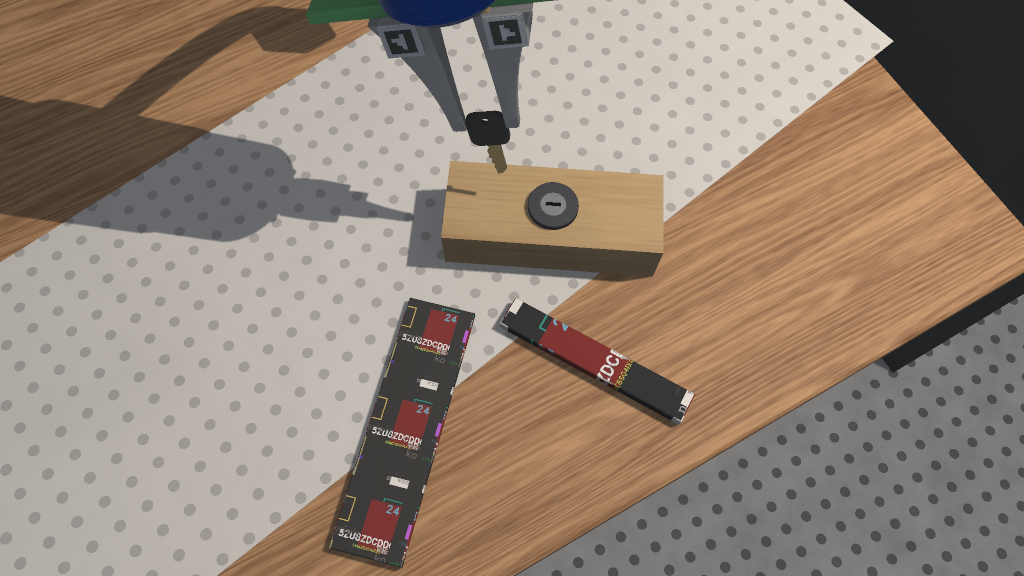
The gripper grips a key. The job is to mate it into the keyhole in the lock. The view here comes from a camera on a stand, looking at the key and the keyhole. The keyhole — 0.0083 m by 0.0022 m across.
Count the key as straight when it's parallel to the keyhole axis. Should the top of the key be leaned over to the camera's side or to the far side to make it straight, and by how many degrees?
To the camera's side, 12 degrees.
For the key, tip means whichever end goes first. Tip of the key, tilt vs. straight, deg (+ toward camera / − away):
12°
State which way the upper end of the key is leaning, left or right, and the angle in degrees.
Left, 12 degrees
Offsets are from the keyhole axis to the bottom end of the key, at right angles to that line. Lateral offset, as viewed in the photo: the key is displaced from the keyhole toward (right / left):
Left
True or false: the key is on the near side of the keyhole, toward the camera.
False
